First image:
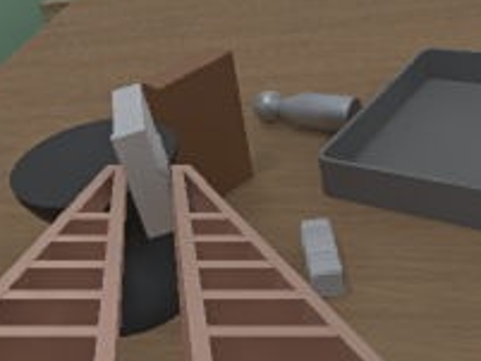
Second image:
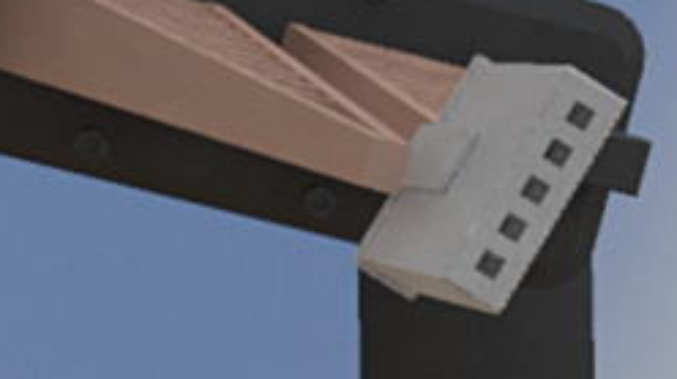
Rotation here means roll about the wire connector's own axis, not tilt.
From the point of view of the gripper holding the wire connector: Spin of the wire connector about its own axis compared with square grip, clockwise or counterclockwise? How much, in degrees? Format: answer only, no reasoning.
counterclockwise, 18°

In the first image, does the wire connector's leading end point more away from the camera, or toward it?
away
